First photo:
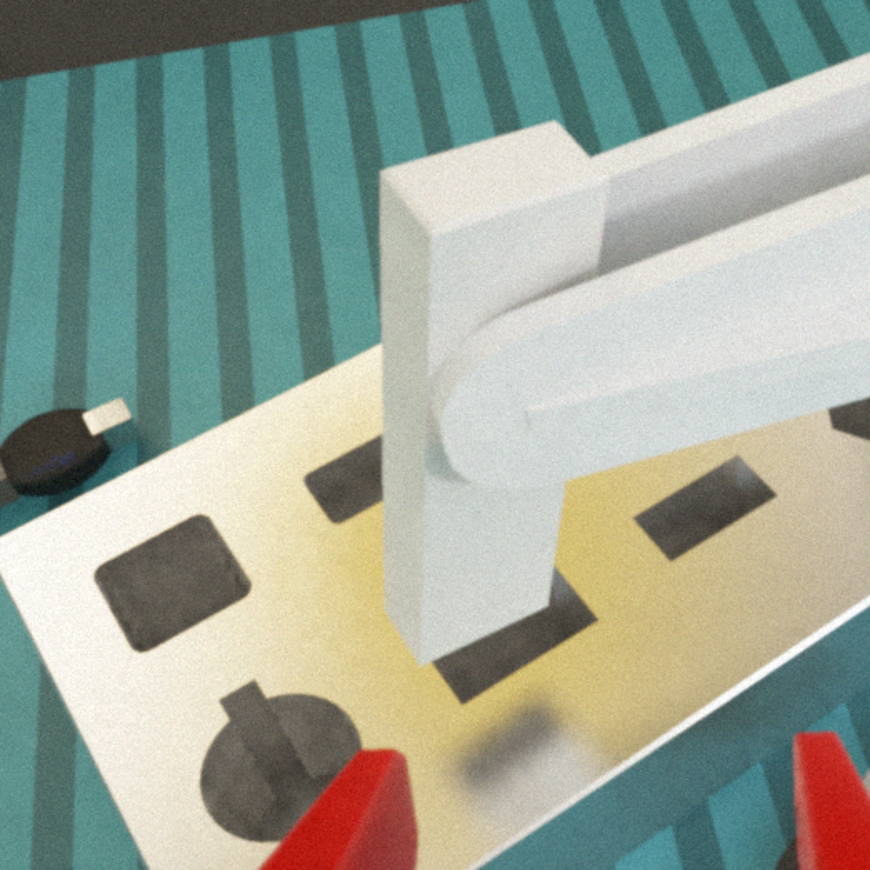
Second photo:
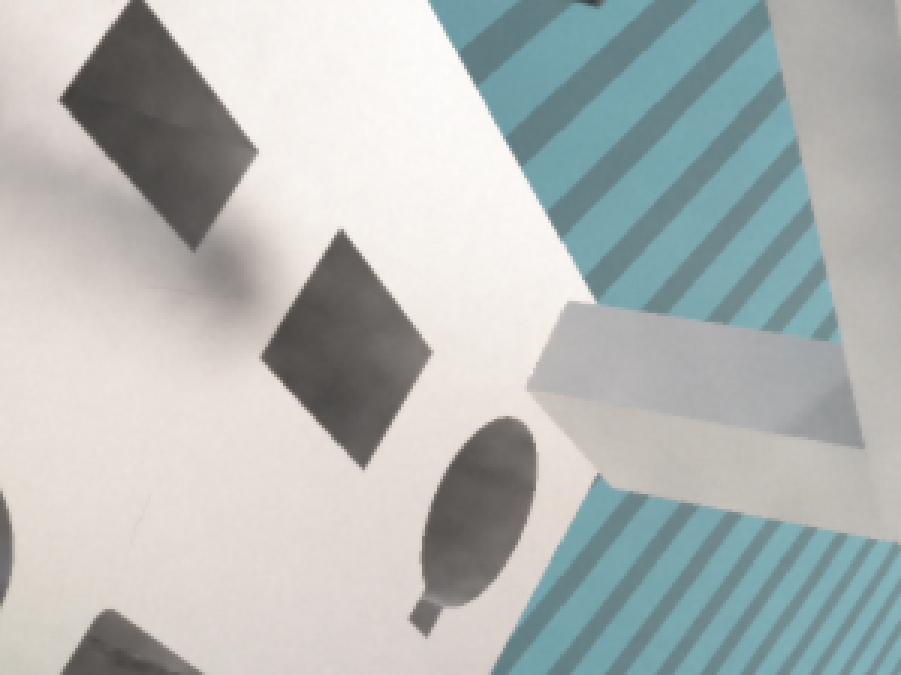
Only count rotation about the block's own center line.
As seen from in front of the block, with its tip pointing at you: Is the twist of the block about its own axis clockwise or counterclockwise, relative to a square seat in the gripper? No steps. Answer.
clockwise
